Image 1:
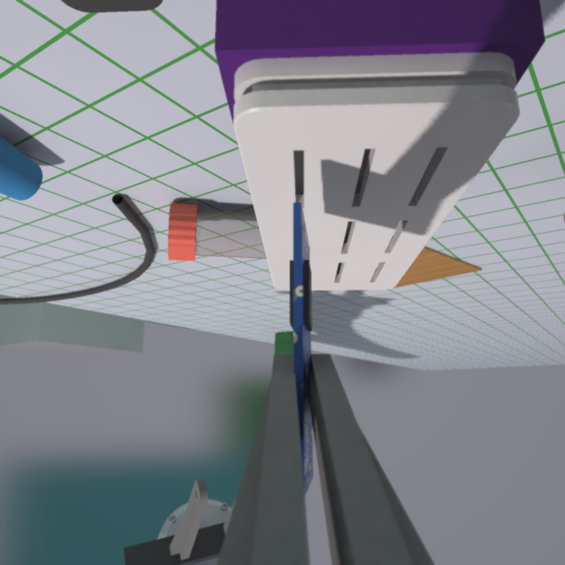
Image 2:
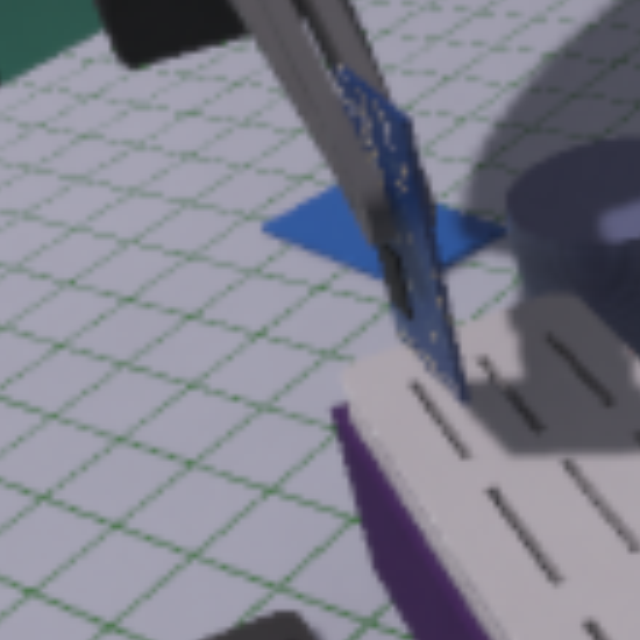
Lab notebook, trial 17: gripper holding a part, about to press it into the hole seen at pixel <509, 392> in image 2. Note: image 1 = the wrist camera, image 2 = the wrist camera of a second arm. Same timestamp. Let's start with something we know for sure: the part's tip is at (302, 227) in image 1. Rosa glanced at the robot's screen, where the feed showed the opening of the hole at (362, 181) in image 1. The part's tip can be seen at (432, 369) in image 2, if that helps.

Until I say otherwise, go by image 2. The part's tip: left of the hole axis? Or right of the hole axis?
Left
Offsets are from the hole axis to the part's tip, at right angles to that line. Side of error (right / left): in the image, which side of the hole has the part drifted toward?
Left
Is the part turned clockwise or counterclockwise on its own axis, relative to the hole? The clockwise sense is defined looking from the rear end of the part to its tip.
Counterclockwise
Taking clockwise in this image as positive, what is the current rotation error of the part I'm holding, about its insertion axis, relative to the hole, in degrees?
-4°
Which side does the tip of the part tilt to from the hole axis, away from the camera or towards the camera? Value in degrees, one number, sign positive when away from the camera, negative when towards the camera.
0
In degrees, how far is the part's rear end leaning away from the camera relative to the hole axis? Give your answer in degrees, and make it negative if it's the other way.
0
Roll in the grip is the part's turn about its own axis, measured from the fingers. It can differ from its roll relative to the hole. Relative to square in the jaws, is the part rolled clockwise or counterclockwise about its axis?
Counterclockwise
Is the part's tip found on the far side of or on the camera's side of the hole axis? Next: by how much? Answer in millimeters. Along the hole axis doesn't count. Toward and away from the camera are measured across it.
3.7 mm to the camera's side
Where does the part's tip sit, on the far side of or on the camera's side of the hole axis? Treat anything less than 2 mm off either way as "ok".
Camera's side
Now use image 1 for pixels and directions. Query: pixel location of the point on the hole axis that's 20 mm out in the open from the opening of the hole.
(365, 272)
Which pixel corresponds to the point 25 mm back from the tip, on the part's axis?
(303, 347)
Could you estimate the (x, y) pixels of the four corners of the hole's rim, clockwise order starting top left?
(364, 148), (375, 148), (360, 206), (351, 206)
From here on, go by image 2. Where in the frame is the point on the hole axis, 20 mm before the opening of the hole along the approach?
(491, 294)
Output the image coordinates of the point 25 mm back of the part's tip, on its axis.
(404, 240)
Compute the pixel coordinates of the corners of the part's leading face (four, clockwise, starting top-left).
(397, 337), (405, 334), (471, 404), (462, 407)
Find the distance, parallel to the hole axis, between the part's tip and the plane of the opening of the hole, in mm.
10.1 mm
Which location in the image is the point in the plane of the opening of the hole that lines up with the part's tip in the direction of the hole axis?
(443, 418)
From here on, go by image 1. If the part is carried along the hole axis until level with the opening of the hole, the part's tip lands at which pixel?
(302, 183)
